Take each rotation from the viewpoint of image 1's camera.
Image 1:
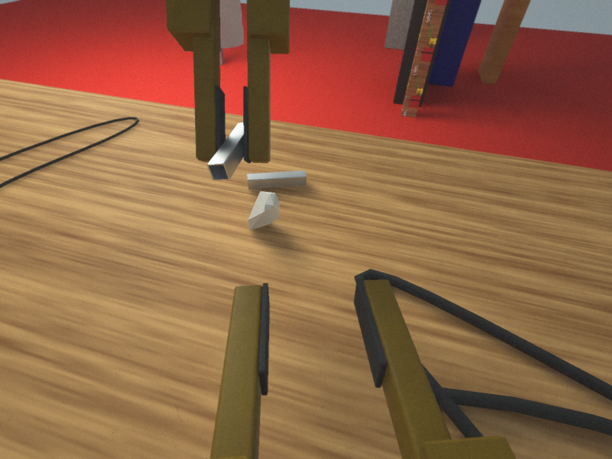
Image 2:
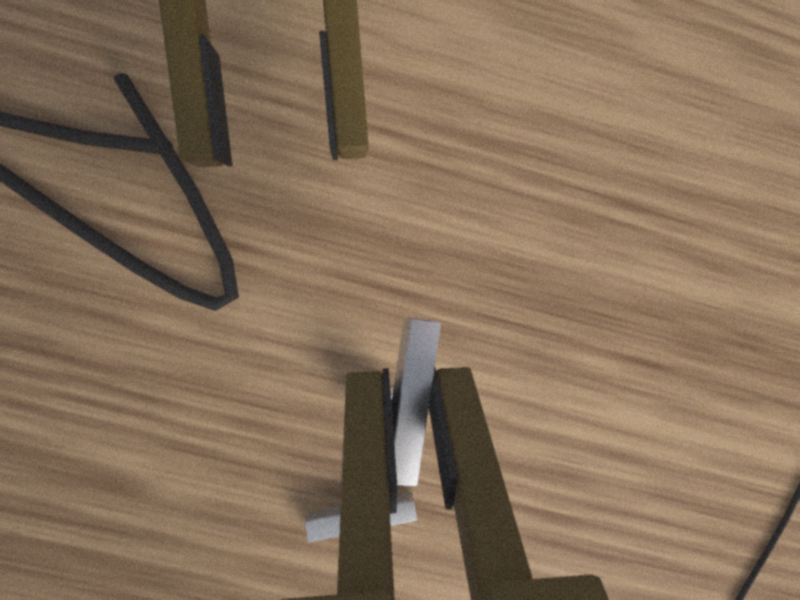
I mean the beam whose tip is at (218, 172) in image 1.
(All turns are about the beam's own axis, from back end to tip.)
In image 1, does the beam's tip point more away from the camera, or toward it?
Toward
